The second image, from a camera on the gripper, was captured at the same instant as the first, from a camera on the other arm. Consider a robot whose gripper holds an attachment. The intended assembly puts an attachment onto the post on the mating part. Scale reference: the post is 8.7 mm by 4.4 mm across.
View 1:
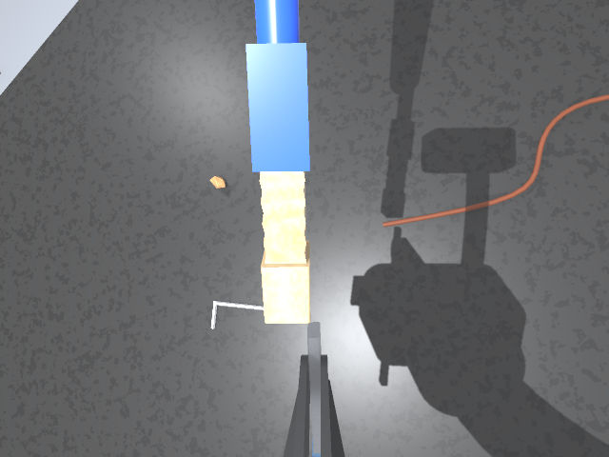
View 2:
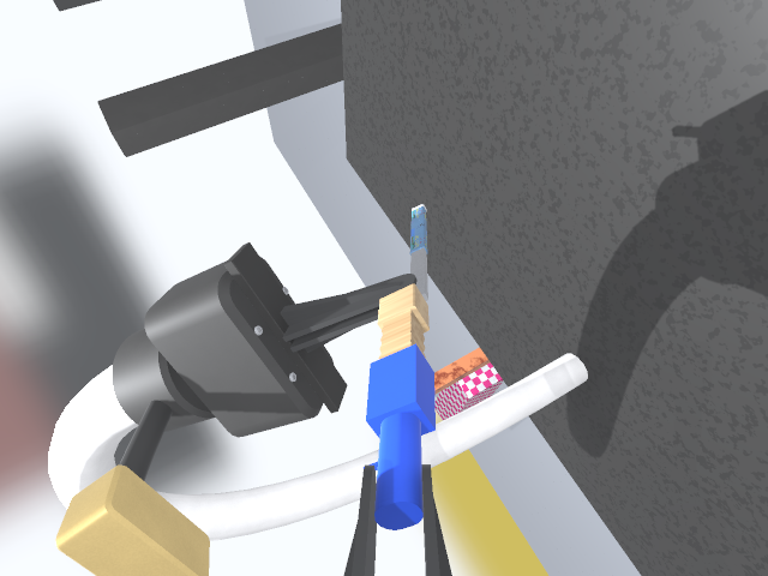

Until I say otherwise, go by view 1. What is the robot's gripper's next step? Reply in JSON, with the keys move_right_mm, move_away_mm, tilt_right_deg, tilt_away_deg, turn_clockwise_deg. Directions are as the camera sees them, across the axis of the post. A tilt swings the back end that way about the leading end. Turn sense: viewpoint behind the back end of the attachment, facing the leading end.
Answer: {"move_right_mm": 7.9, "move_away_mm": 3.2, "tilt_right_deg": -2, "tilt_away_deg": 0, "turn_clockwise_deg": 2}
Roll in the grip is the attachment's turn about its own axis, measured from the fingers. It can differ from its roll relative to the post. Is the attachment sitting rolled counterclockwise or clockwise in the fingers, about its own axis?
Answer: counterclockwise
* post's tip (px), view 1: (313, 329)
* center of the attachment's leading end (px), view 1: (288, 306)
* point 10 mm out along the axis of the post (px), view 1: (312, 305)
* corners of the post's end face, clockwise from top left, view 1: (307, 322), (320, 321), (320, 337), (307, 337)
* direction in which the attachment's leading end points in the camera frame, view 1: [0.02, 0.92, 0.39]
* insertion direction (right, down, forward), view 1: [0.05, 0.92, 0.39]
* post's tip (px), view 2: (418, 299)
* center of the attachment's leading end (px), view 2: (404, 302)
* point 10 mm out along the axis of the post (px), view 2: (418, 310)
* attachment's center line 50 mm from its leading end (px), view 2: (402, 372)
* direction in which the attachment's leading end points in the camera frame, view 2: [0.05, -0.49, 0.87]
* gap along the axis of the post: 12.0 mm
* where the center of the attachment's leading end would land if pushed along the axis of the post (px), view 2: (404, 290)
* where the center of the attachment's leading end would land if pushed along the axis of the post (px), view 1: (290, 337)
